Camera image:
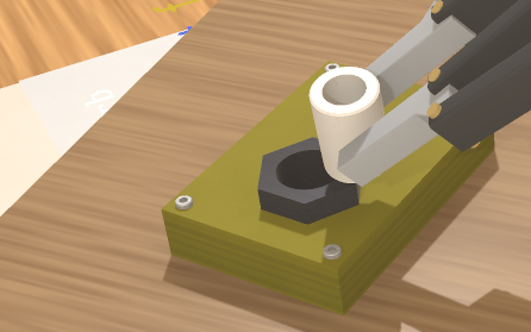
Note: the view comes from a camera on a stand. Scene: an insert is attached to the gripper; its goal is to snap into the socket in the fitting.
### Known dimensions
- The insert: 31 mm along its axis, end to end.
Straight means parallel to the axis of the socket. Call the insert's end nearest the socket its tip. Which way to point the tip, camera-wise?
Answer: Toward the camera.
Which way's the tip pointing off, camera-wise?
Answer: Away from the camera.
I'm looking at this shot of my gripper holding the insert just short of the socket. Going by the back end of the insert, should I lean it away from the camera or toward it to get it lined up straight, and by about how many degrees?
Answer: Away from the camera, 10°
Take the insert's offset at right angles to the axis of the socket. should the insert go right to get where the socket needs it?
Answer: no
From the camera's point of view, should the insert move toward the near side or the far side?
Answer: Toward the far side.
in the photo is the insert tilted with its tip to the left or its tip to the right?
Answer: right
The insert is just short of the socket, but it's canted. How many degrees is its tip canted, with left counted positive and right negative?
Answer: -3°
